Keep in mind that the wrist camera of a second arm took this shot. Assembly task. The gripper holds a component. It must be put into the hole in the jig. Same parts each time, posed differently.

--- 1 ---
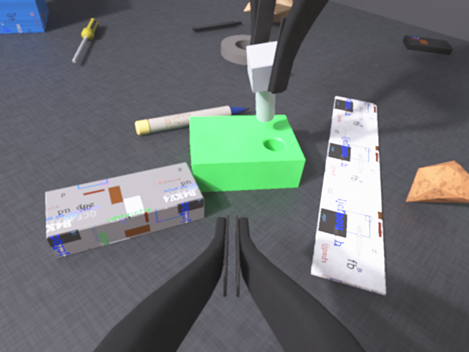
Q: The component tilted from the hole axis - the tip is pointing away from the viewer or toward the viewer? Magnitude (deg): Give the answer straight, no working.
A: 18° away
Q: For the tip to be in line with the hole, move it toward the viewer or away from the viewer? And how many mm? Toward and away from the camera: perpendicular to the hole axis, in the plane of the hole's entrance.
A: 10.4 mm toward
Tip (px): (265,115)
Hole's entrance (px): (274,143)
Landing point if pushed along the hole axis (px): (262,132)

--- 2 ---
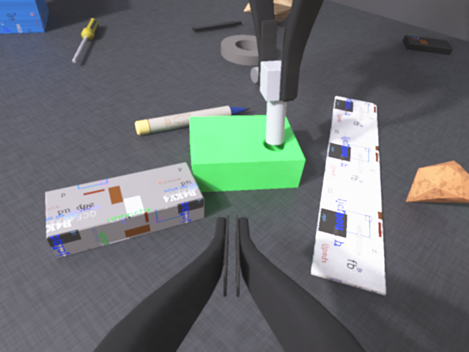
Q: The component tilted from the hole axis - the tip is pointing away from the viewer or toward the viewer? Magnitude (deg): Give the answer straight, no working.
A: 8° toward
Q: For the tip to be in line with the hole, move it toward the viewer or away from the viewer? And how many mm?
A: 2.0 mm toward
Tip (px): (274,140)
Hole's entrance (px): (274,143)
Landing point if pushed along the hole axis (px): (274,142)

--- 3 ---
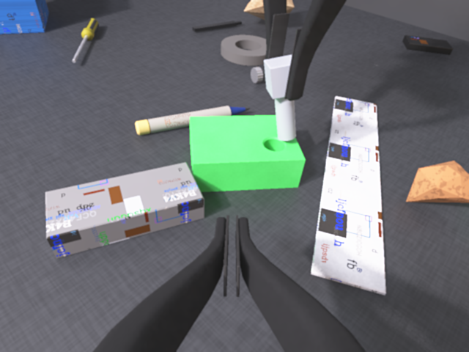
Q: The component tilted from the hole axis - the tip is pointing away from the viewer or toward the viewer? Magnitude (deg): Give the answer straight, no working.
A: 5° toward
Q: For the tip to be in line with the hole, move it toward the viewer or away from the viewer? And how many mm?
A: 5.2 mm toward
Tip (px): (286,136)
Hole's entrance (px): (274,143)
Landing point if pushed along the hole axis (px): (285,141)

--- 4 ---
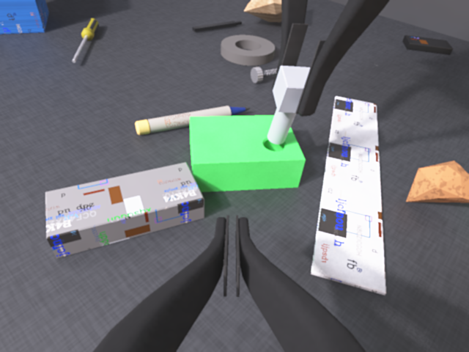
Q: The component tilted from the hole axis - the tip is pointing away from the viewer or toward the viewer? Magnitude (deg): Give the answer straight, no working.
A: 11° away
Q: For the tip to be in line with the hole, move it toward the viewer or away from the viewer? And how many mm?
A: 1.9 mm toward
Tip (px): (276,137)
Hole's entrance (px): (274,143)
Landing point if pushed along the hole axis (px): (275,142)
